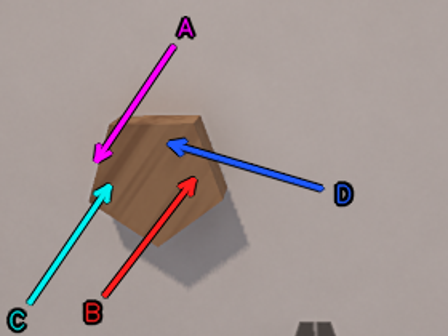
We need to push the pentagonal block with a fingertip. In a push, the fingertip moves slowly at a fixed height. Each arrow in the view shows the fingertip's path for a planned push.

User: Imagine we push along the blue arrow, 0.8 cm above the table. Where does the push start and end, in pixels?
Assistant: From (320, 188) to (170, 143)

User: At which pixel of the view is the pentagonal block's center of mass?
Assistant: (158, 174)

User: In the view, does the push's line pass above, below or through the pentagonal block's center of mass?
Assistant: Above it

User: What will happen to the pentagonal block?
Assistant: It slides, and turns counterclockwise by about 20° (seen from above).
